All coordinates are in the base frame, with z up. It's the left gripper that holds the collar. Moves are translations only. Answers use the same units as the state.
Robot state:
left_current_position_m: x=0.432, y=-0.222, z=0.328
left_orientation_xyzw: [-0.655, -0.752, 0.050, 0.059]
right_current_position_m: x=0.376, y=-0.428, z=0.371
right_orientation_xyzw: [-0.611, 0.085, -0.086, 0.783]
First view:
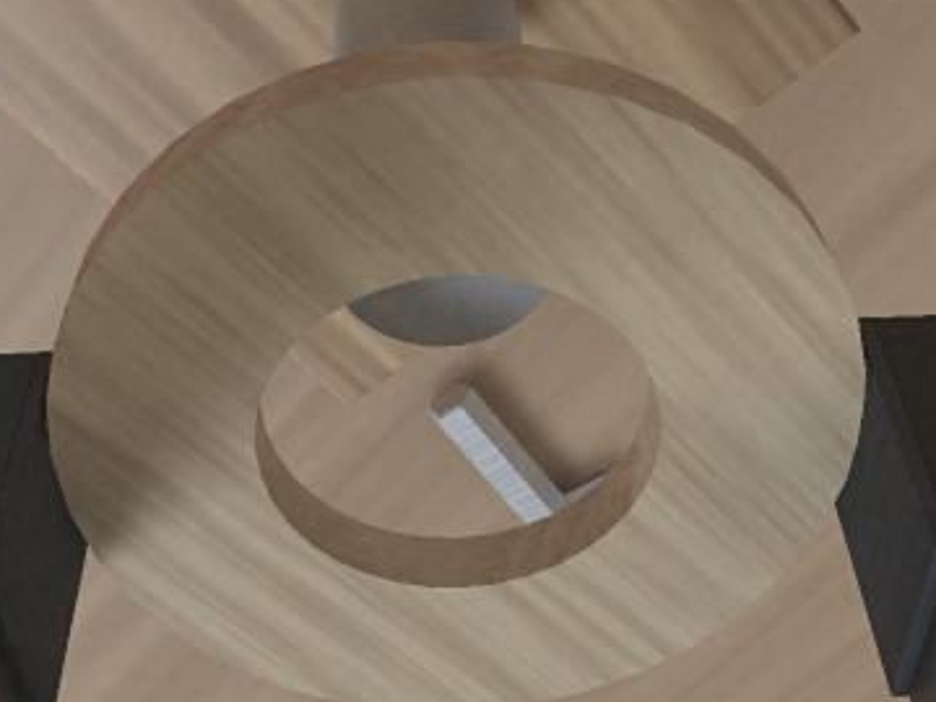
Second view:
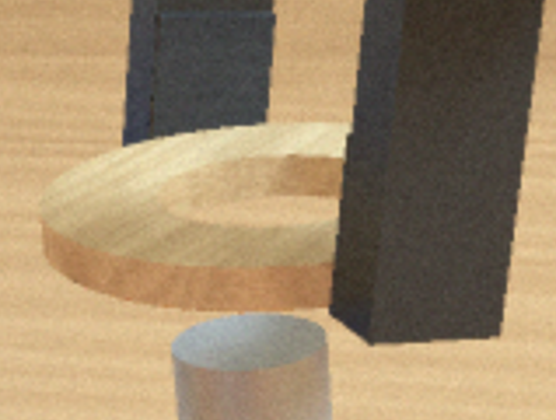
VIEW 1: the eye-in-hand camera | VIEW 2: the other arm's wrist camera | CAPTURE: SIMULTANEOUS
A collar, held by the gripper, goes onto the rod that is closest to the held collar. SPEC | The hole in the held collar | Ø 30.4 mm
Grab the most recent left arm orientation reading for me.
[-0.655, -0.752, 0.050, 0.059]
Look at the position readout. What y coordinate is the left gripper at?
-0.222 m
